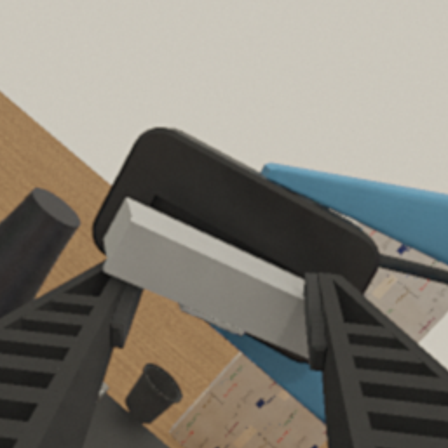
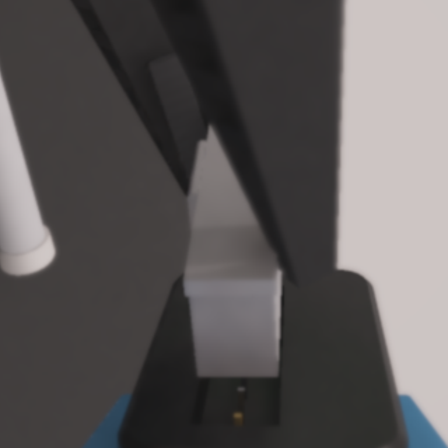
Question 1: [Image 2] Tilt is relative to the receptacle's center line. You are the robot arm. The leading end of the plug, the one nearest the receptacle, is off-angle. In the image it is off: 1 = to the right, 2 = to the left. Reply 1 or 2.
1

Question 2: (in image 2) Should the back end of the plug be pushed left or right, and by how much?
Right, 3°

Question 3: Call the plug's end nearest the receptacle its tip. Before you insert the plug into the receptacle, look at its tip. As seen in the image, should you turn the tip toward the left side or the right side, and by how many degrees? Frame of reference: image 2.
The left side, 3 degrees

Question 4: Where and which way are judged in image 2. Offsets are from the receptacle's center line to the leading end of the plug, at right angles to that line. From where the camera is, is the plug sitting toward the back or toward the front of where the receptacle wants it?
back

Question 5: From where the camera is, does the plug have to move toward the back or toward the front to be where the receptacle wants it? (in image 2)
front

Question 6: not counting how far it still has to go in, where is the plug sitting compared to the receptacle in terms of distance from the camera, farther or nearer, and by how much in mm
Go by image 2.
farther, 4 mm

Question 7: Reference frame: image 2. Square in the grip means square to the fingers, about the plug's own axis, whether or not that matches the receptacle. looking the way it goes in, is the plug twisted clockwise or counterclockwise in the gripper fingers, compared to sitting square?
clockwise

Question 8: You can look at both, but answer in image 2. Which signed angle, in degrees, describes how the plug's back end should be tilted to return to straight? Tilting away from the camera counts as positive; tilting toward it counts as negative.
+20°
